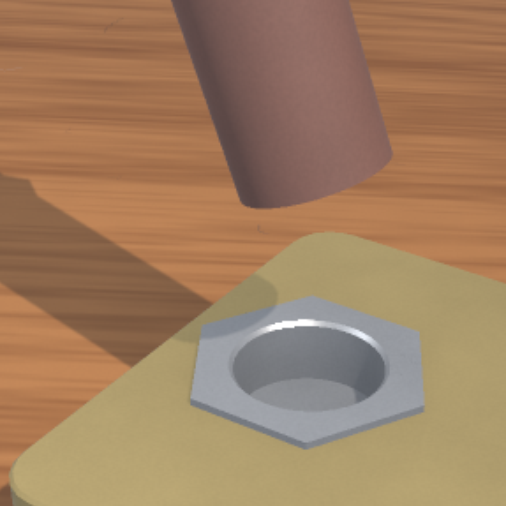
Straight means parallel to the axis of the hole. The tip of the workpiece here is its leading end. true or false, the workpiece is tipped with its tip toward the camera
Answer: true
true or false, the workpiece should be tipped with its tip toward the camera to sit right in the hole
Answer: false
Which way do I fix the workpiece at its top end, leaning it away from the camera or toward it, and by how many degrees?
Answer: Toward the camera, 10°
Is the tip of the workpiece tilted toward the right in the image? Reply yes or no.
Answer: yes
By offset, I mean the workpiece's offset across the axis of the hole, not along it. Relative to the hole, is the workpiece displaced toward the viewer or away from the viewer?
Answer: Toward the viewer
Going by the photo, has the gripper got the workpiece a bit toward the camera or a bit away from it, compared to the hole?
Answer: A bit toward the camera, 5.5 mm.
